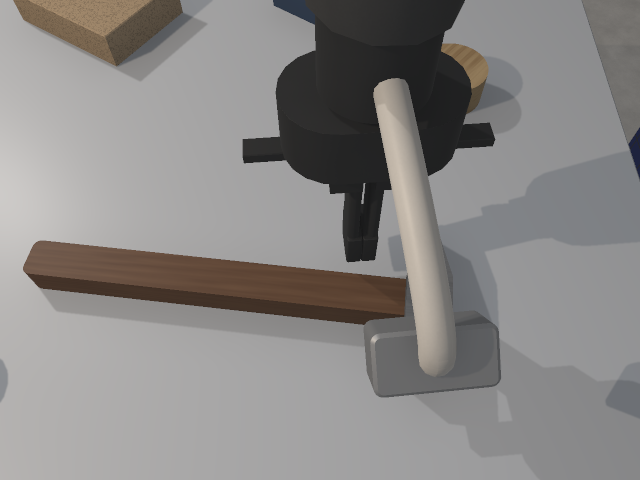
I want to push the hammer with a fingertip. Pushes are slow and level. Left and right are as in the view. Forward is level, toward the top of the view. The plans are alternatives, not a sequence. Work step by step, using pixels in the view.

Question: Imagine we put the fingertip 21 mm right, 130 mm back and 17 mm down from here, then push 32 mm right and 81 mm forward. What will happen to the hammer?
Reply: Center of mass: [397, 306]
Path: [403, 461] to [445, 324]
Looking along the push, its line passes 31 mm right of the center of mass.
Pushing on the right turns it counterclockwise.
Answer: It slides, and turns counterclockwise by about 25° (seen from above).

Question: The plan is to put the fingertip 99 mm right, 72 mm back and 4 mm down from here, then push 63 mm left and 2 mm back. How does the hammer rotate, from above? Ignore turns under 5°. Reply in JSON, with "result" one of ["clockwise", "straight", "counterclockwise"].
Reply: Center of mass: [397, 306]
Path: [532, 351] to [425, 354]
Looking along the push, its line passes 36 mm left of the center of mass.
Pushing on the left turns it clockwise.
Answer: {"result": "clockwise"}
